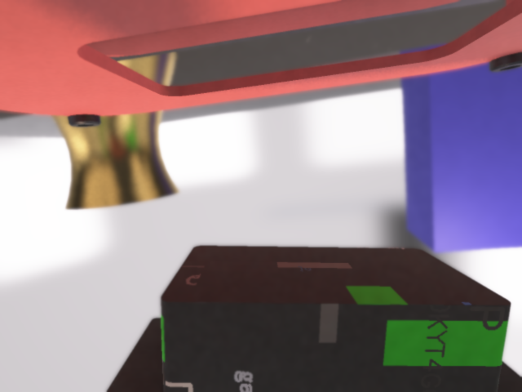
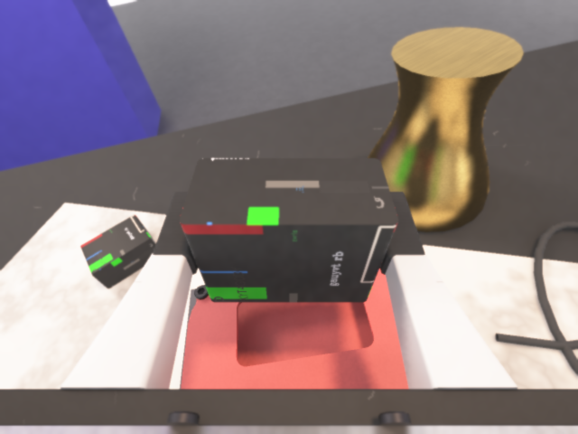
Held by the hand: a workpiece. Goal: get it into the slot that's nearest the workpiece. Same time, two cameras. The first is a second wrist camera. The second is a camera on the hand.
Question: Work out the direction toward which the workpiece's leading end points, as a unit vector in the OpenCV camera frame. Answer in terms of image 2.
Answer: [0.00, 0.67, 0.75]

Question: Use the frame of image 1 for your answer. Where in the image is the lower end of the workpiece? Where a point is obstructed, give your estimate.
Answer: (320, 268)

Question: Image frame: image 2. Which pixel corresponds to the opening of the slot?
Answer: (301, 321)

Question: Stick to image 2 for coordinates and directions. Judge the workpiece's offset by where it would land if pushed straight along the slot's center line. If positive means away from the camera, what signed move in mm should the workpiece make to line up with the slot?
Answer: -3.3 mm

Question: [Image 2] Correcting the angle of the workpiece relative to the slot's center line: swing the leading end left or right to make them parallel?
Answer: Right

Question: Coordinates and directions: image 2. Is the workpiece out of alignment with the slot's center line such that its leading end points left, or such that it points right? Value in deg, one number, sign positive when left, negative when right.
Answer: 7.6

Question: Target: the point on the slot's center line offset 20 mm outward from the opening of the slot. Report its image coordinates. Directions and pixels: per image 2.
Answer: (295, 298)

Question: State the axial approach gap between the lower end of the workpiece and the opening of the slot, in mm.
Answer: 34.7

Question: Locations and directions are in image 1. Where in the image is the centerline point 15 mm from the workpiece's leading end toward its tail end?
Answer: (316, 345)

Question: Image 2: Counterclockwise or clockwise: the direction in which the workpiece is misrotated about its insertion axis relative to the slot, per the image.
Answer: clockwise

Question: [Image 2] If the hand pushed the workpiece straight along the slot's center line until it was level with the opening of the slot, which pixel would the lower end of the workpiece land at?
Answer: (299, 313)

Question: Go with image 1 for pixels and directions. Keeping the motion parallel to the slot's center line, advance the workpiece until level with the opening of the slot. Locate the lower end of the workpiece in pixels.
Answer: (302, 62)

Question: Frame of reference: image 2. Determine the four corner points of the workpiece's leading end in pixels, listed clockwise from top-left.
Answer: (220, 241), (357, 241), (368, 302), (209, 302)

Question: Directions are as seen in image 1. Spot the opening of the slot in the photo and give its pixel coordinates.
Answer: (303, 55)

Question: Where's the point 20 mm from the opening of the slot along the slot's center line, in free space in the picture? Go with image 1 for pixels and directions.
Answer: (314, 188)

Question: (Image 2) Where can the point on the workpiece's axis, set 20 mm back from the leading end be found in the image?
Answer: (288, 232)

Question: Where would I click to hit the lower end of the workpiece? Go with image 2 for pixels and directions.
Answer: (288, 269)

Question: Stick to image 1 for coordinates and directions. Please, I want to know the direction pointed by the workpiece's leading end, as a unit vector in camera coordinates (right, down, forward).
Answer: [0.02, -0.99, -0.15]

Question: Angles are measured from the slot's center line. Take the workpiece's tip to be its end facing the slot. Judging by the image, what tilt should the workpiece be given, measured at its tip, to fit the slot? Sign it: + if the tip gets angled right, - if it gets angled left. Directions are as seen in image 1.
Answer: -7.6°

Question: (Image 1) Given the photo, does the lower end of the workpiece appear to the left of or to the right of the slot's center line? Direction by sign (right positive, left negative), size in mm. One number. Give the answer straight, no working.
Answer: -0.2
